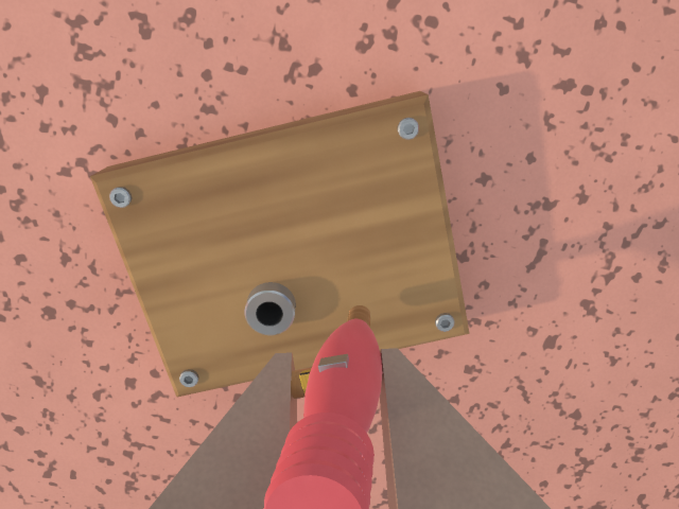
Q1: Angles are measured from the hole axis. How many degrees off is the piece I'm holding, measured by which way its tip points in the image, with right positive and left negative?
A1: 8°
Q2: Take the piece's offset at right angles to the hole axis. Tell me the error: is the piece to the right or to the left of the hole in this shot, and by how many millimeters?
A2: To the right, 20 millimeters
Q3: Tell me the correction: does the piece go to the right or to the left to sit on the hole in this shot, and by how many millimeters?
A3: To the left, 20 millimeters
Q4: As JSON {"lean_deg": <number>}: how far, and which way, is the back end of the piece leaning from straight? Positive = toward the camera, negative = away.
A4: {"lean_deg": 7}
